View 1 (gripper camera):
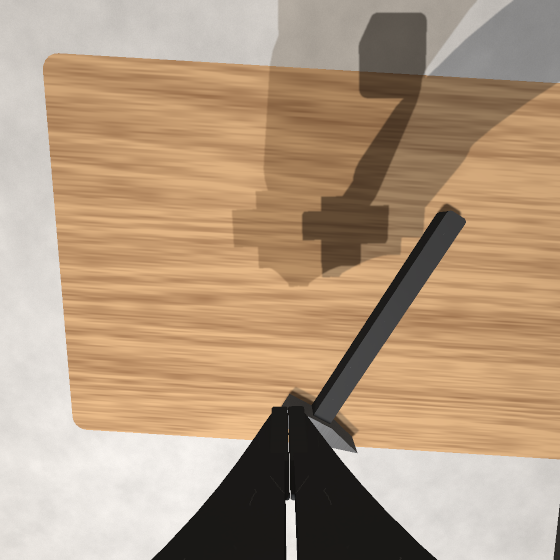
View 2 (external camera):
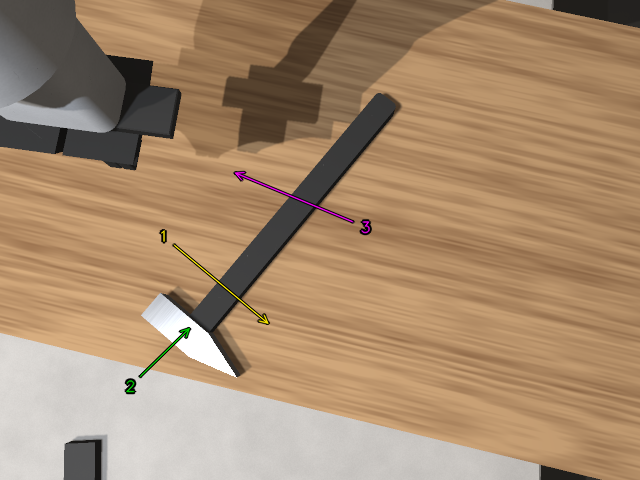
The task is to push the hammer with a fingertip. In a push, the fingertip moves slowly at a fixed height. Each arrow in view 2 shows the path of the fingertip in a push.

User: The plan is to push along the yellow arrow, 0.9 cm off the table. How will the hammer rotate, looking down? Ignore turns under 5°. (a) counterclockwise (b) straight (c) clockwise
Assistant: c
